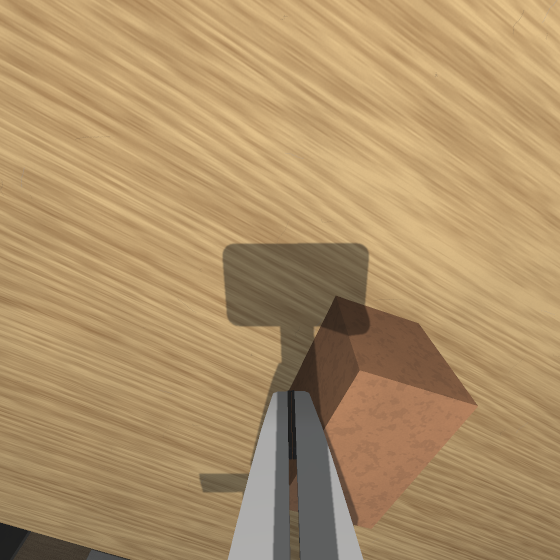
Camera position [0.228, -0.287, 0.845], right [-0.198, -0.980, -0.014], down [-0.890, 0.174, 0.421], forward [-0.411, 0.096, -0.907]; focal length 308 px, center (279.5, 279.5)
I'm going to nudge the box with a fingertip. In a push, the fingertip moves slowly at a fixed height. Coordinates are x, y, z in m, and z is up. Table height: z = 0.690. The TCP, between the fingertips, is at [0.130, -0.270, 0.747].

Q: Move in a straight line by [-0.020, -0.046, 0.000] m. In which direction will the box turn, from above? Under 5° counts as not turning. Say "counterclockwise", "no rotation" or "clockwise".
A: clockwise
